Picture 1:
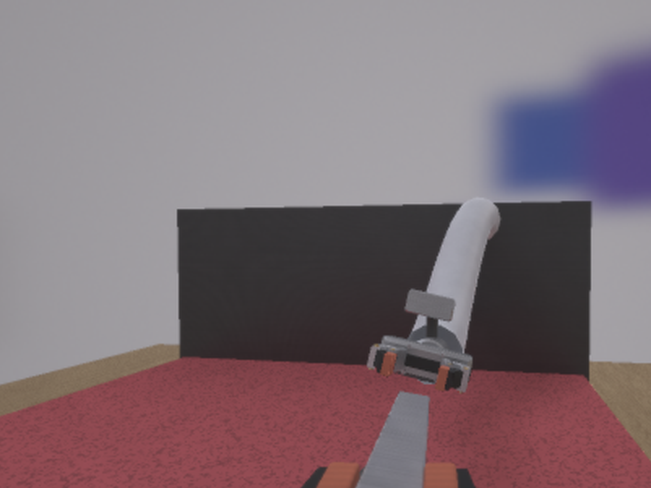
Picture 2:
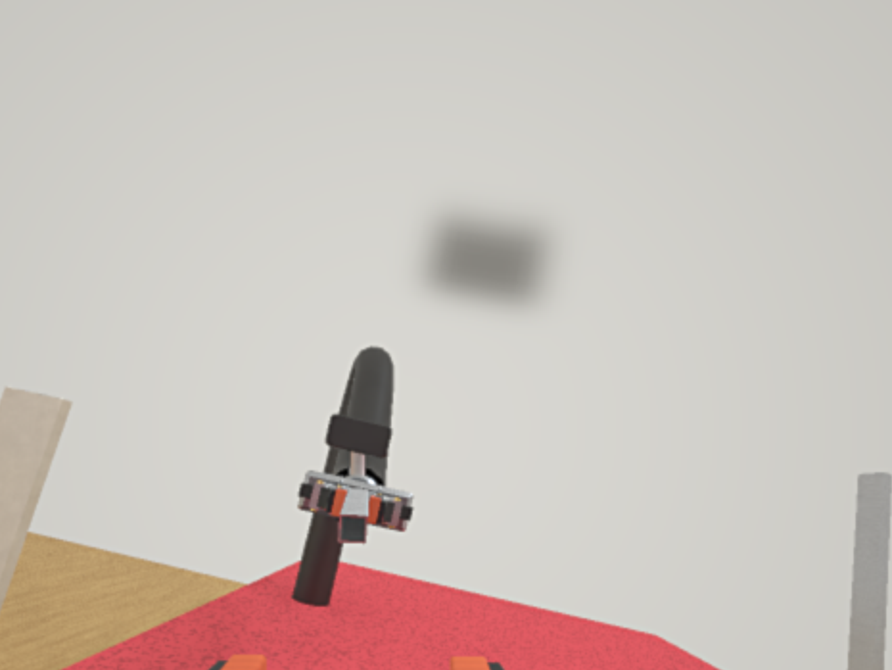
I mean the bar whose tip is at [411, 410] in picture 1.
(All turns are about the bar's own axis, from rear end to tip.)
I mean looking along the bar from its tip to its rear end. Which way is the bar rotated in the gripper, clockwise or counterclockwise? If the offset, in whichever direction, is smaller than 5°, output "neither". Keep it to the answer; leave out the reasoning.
Counterclockwise
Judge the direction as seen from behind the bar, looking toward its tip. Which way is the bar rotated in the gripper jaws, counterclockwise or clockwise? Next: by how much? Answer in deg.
10° clockwise
